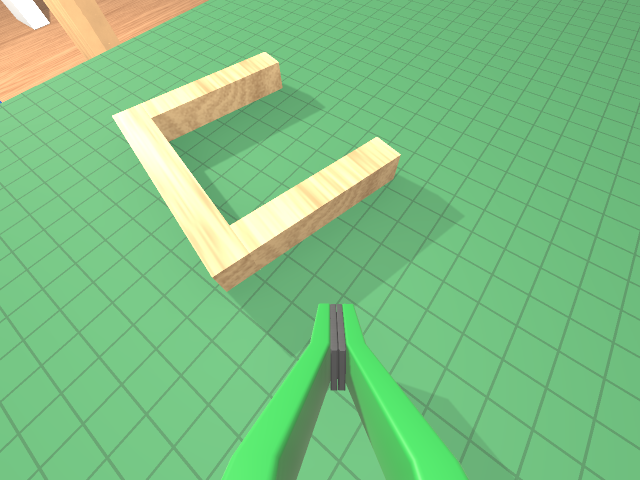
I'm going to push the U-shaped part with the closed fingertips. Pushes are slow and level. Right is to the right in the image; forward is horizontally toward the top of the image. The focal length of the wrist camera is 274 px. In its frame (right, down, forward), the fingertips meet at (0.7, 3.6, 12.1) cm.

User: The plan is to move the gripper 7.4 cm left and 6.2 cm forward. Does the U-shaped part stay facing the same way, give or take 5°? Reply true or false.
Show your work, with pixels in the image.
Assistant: The push goes from (335, 320) to (200, 209).
In the image, it goes mostly left.
The center of mass is at (228, 157). Projected to the push's height, it's at (225, 150).
The push's line passes below the center of mass.
Pushing left, below the center of mass, turns it clockwise.
Answer: false
